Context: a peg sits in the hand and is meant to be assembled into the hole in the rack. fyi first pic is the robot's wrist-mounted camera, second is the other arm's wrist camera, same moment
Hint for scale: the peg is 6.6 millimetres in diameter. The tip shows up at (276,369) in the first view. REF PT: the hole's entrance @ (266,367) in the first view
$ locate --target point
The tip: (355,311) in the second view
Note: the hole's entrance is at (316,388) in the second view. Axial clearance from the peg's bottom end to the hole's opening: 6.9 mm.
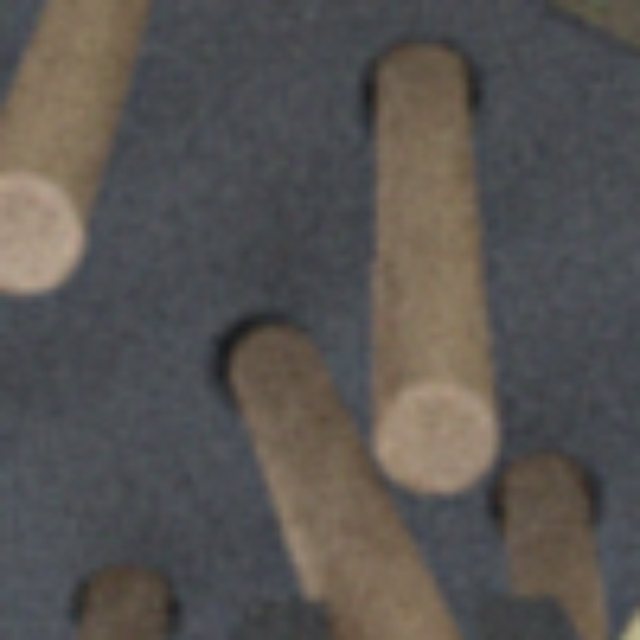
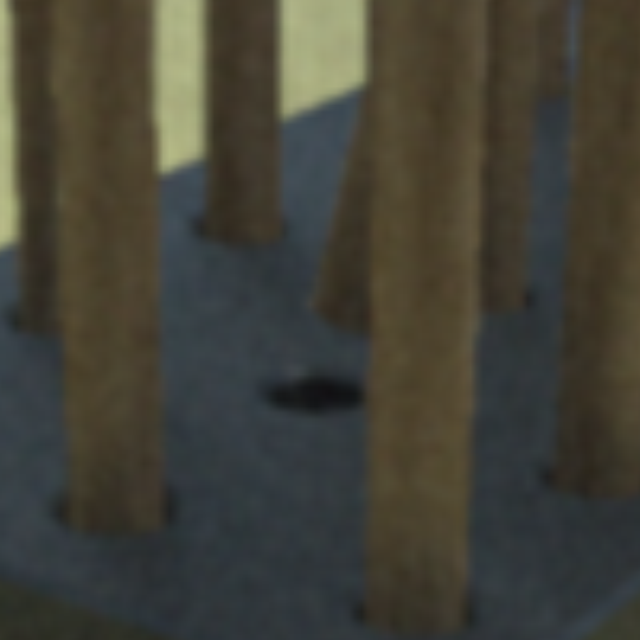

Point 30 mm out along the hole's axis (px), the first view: (248,551)
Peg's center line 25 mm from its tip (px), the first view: (311,453)
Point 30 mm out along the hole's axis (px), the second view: (321,7)
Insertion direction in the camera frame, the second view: [-0.04, 0.90, 0.44]
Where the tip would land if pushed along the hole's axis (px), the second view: (353,396)
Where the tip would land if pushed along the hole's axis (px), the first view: (279,332)
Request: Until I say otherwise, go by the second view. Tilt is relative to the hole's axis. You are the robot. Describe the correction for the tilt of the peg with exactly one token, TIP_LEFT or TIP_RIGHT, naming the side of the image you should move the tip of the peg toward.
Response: TIP_RIGHT
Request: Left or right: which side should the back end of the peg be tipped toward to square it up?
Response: Left
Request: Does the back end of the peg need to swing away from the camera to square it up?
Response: Yes
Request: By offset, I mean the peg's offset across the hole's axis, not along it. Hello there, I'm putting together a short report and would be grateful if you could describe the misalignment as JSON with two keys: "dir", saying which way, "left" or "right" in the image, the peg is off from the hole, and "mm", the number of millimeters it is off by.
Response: {"dir": "right", "mm": 3}
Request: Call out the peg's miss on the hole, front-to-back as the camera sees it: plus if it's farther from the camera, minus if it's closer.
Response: -1 mm
